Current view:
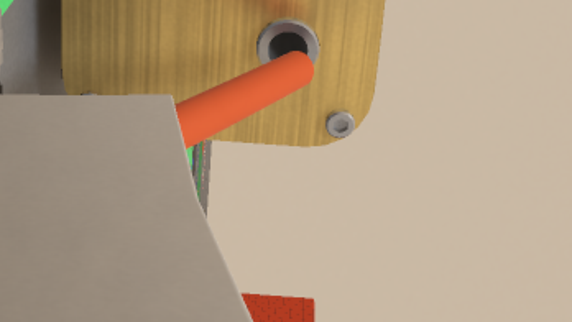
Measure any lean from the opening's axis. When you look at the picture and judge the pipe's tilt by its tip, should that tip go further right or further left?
The tip should go further left.
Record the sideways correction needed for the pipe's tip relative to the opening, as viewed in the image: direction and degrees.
Left, 27°
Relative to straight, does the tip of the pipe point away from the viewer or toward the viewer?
away
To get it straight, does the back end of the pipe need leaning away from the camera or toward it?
Away from the camera
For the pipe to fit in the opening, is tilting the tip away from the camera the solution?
No
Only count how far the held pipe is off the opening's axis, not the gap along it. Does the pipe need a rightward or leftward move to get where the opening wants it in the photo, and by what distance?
Leftward, 1.5 mm
